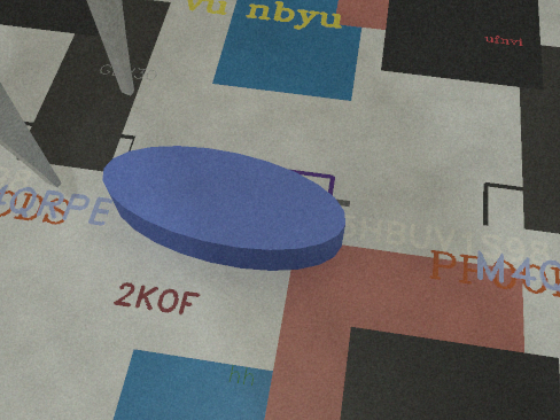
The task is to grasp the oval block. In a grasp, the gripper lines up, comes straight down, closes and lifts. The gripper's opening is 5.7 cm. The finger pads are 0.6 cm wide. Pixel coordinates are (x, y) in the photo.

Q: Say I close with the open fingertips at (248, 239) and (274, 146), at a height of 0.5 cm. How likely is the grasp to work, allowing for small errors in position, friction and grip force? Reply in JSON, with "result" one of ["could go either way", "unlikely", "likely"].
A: {"result": "unlikely"}
